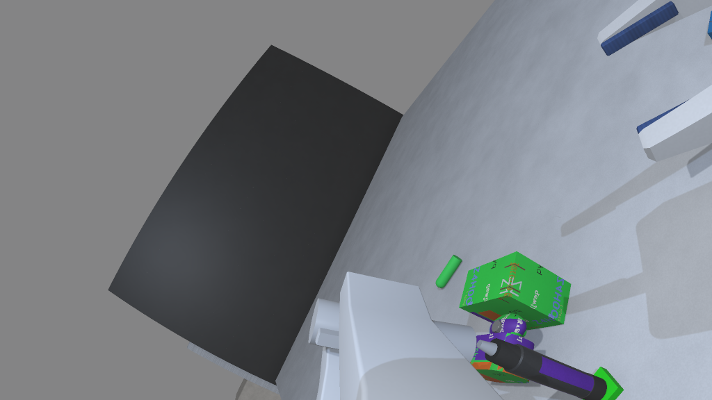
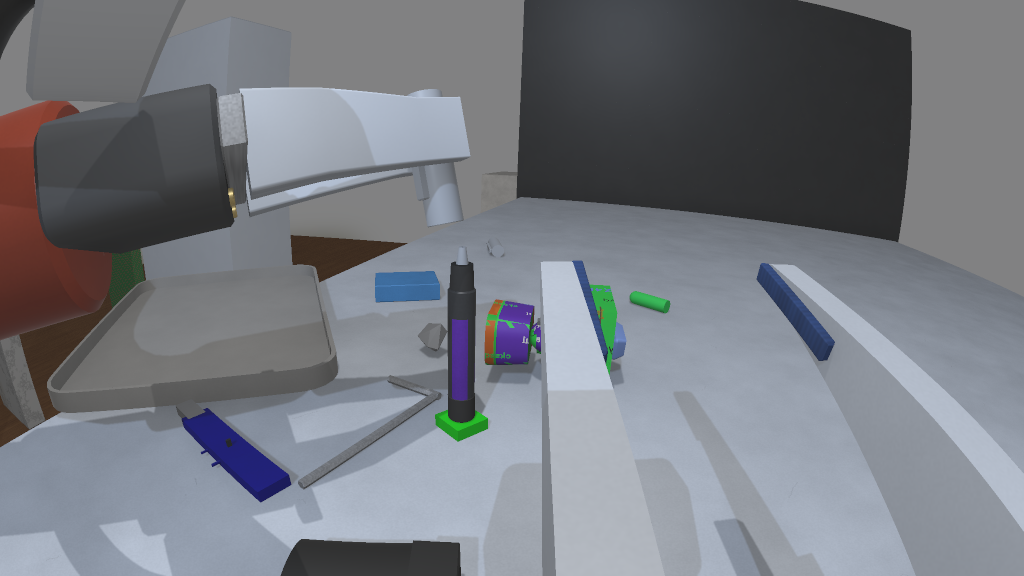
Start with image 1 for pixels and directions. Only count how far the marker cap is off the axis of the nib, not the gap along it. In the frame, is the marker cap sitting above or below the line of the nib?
Below

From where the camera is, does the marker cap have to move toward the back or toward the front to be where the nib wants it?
back

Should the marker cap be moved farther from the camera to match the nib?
Yes

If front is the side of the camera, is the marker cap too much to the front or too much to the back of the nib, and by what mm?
Too much to the front, 8.1 mm.

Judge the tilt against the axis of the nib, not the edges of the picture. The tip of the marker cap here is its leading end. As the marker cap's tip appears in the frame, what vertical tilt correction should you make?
Tip tilted down
